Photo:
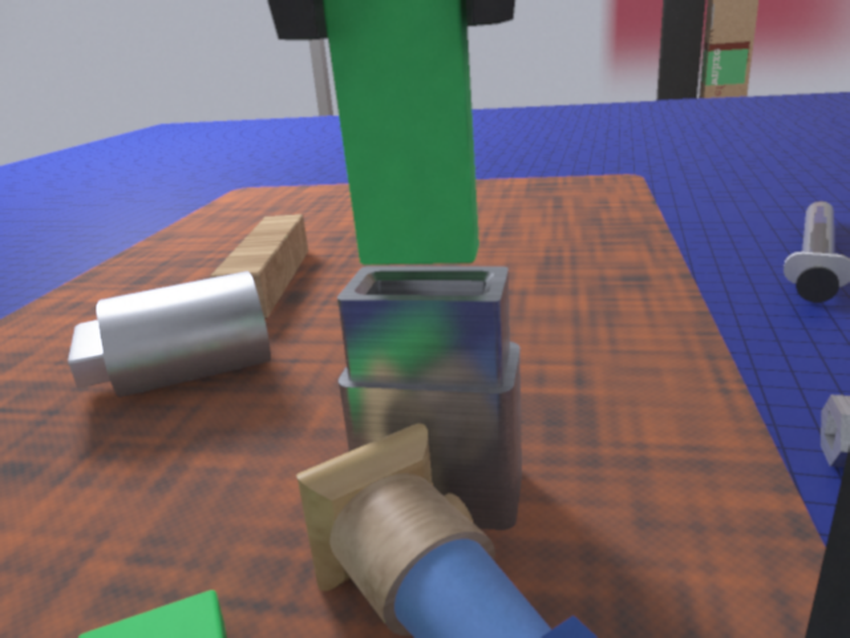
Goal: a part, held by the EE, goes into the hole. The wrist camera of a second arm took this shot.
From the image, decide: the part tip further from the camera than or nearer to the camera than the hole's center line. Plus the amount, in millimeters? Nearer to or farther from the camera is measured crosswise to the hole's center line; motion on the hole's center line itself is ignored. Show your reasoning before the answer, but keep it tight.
Tip at [420, 256], hole at [424, 282]
Gap along the axis ≈ 4.7 mm
Pushed straight in, it lands at [422, 278]
Its miss has a component of 3.8 px further from the camera
Scale that way ≈ 1.83 px/mm
Offset = 3.8 / 1.83 = 2.1 mm
Final answer: Further, 2.1 mm
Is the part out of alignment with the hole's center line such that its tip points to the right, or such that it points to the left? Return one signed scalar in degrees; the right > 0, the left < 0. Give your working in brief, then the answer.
Tip at [420, 256]
30 mm back along its center line: [404, 96]
If it were straight, that would be at [407, 95]
The difference has a component of 2.5 px to the left
At about 5.69 px/mm, that's 2.5 / 5.69 = 0.4 mm
Its back end leans asin(0.4 / 30) = 1° that way, so its tip points to the right
Final answer: 1
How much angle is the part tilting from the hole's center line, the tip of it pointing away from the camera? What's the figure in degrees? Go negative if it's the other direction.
3
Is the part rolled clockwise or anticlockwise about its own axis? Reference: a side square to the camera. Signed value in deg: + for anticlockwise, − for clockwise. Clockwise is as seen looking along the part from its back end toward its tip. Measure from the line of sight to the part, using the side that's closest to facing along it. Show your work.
Across its tip, its midline runs from [367, 257] to [474, 255]
Square to the camera, that would run from [365, 261] to [474, 250]
So it's rolled about 12° clockwise
Final answer: -12
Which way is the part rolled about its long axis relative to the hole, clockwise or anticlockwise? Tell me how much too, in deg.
Anticlockwise, 2°
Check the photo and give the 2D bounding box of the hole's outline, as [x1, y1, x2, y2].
[360, 273, 487, 292]
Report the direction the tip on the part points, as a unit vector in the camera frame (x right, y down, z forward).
[0.09, 0.89, 0.45]
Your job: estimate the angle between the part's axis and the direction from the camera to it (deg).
68°
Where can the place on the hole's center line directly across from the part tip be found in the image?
[423, 259]
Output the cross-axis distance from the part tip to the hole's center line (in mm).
2.1 mm
